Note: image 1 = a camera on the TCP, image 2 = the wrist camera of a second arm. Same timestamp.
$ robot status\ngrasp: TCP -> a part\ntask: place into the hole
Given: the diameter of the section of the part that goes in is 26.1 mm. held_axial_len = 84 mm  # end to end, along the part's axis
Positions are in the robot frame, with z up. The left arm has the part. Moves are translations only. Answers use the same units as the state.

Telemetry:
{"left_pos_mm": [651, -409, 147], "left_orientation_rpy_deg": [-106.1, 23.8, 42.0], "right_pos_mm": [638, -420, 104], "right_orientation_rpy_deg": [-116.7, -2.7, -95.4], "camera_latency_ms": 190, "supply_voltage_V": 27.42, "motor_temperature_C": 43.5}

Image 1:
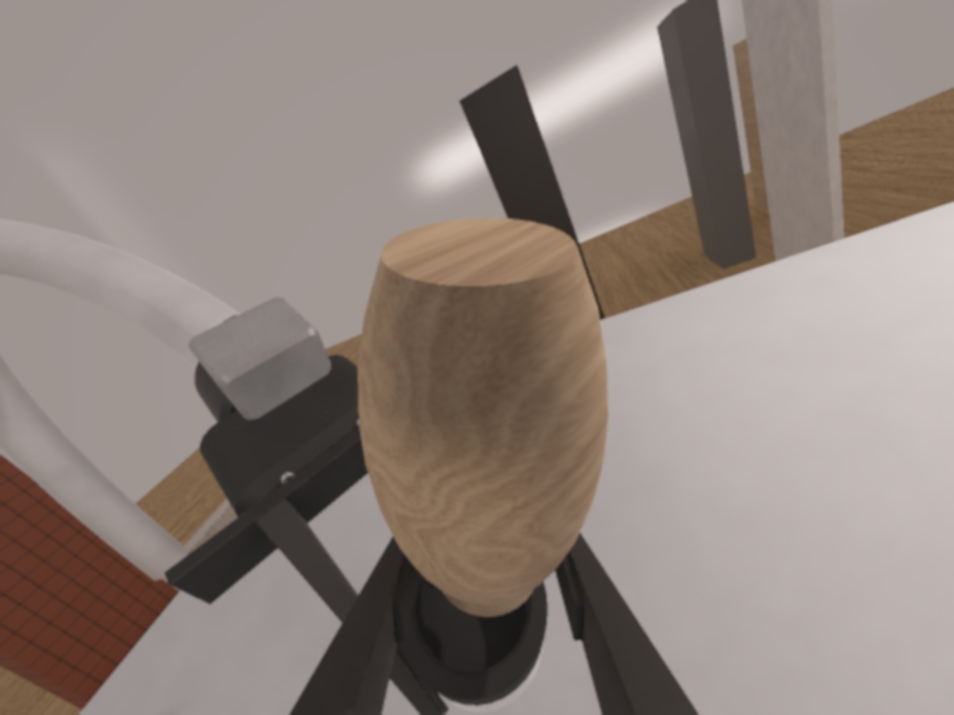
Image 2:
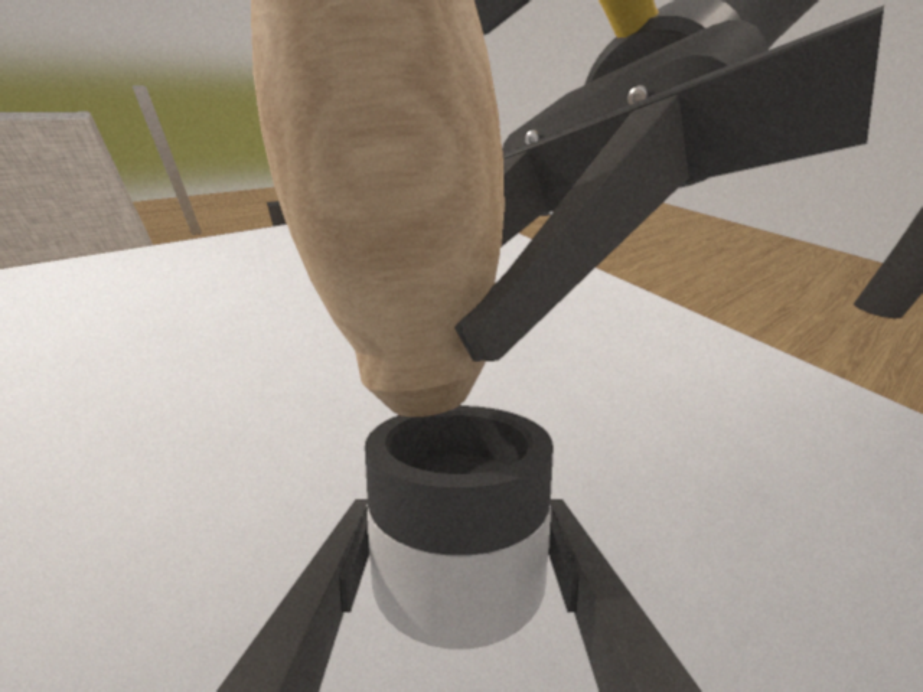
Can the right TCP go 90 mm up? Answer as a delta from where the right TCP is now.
[0, 0, 90]
